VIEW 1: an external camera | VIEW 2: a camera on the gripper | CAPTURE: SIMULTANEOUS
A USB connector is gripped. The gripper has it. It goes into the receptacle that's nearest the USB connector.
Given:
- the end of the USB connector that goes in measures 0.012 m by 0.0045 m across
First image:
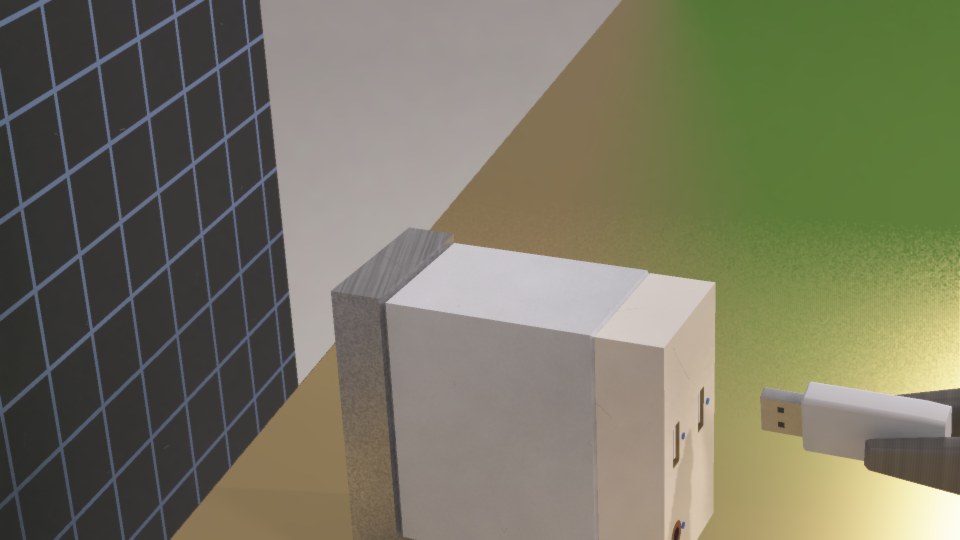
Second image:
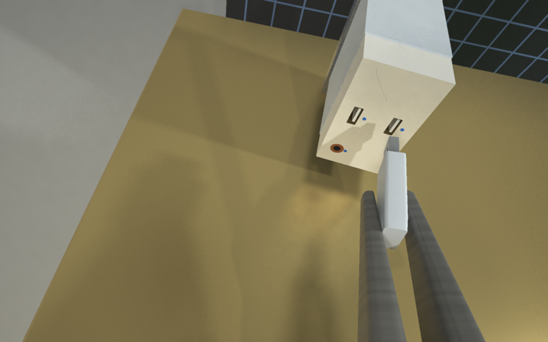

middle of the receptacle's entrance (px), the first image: (700, 409)
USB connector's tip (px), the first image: (762, 408)
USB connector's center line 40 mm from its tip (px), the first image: (910, 433)
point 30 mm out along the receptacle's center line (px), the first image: (806, 427)
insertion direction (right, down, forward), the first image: [-0.91, -0.13, 0.40]
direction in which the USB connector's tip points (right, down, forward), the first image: [-0.91, -0.13, 0.40]
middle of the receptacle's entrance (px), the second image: (392, 126)
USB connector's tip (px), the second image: (391, 144)
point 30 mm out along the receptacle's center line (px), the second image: (392, 171)
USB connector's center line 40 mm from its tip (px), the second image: (390, 217)
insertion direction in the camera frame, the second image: [0.22, -0.79, 0.57]
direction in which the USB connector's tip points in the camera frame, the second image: [0.22, -0.79, 0.57]
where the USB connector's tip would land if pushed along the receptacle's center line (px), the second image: (391, 117)
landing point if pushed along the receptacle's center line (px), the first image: (696, 397)
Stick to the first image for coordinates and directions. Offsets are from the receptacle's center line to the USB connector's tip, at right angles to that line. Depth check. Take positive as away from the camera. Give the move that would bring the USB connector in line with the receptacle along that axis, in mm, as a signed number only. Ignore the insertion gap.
+6.1
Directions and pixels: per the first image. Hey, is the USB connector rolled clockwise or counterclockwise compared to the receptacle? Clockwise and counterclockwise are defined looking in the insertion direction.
counterclockwise
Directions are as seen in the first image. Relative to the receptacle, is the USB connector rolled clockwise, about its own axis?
no
